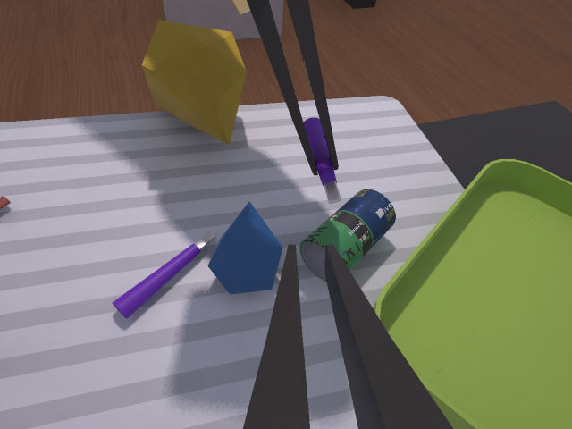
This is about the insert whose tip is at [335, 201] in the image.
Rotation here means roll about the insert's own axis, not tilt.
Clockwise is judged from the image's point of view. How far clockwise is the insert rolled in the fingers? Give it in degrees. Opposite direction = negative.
0

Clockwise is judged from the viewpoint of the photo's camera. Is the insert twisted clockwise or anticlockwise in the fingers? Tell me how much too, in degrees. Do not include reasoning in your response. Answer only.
0°
